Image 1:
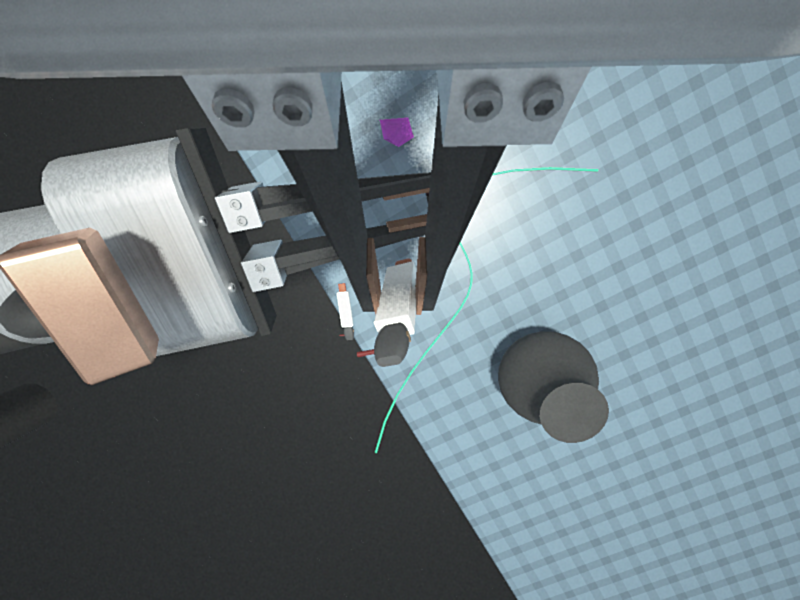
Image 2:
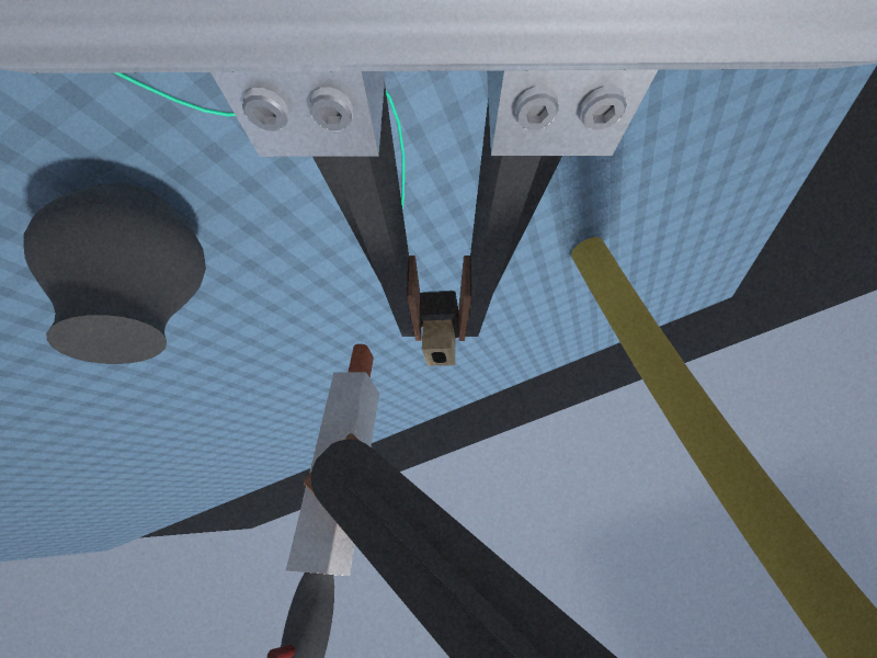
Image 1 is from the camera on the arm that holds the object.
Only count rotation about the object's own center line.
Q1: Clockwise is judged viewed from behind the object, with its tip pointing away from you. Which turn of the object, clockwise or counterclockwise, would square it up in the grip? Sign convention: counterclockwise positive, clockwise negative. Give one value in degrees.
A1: -16
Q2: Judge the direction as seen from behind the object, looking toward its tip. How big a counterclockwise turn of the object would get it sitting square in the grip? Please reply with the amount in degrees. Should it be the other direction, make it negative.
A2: -16
